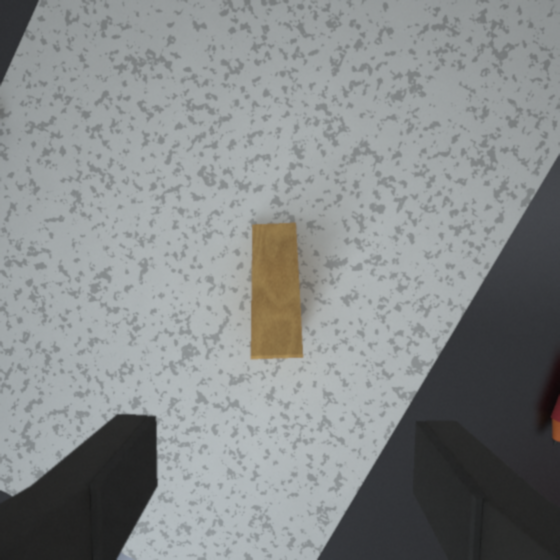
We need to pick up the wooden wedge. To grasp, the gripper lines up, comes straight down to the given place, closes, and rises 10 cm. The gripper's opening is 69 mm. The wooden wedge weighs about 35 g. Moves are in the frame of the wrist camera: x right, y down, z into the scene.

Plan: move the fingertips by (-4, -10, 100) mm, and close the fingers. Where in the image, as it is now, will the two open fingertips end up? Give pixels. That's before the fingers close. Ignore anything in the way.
(215, 344) and (337, 346)

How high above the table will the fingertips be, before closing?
43 mm

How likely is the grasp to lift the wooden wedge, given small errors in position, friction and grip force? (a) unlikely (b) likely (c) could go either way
b
